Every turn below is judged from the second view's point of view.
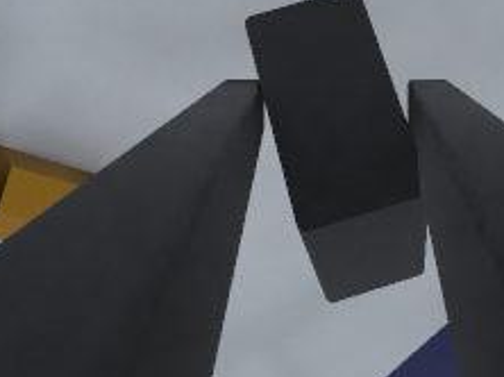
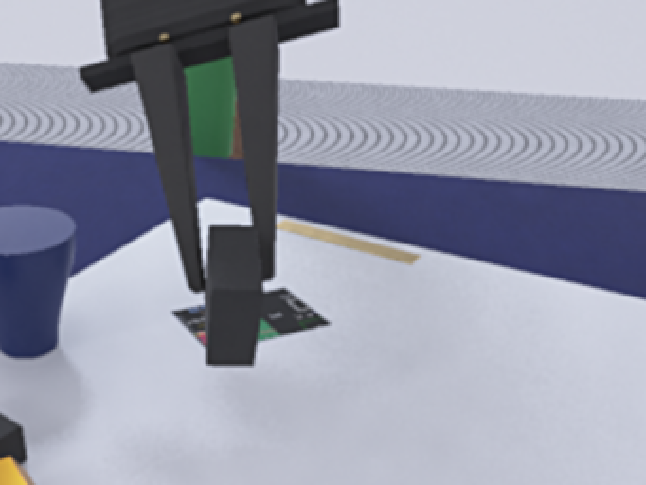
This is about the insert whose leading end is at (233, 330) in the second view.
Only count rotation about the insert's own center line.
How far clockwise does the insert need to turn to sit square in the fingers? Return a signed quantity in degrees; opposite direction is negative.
-16
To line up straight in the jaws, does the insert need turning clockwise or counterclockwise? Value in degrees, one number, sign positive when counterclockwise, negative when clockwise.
+16
